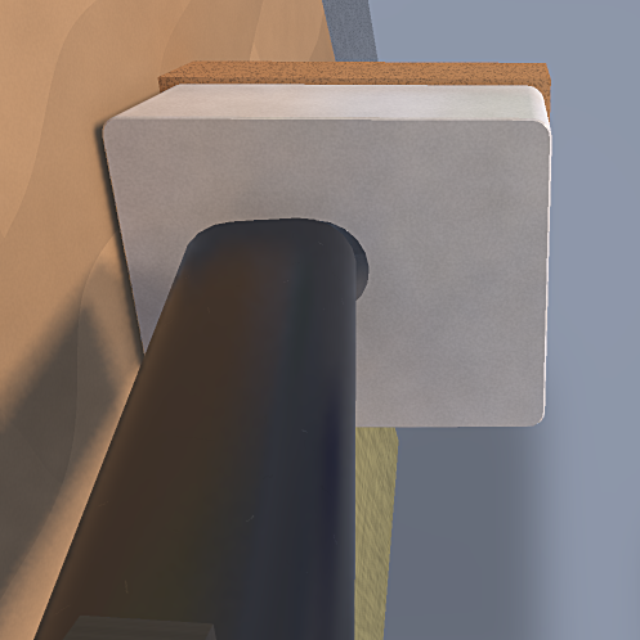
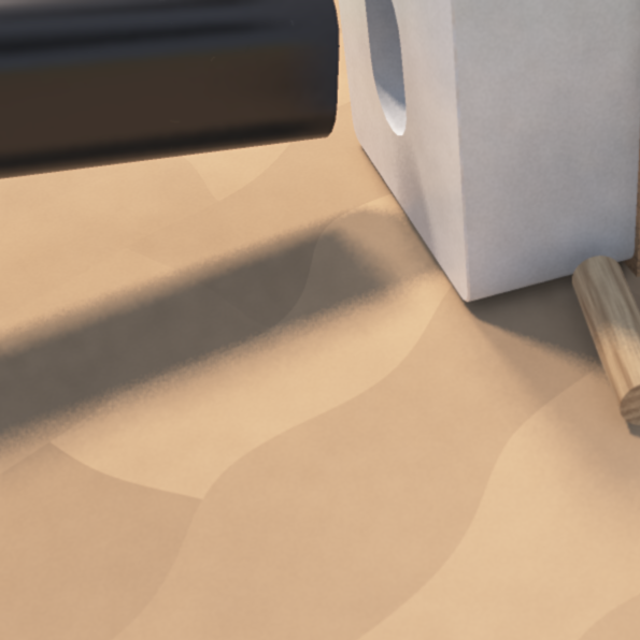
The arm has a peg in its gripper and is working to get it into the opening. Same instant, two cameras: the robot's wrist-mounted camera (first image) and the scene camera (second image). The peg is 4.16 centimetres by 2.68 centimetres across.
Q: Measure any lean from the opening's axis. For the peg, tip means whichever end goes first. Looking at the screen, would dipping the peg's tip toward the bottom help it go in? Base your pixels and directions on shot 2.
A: No
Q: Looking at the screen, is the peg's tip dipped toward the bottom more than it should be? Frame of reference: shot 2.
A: Yes
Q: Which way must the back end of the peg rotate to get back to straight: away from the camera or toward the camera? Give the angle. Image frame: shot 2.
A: Away from the camera, 9.6°
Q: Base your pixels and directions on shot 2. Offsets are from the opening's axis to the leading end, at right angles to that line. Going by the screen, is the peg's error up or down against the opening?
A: The error is up on the screen.
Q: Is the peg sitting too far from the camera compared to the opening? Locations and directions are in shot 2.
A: Yes
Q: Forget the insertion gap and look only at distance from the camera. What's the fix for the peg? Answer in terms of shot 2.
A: Move it toward the camera.
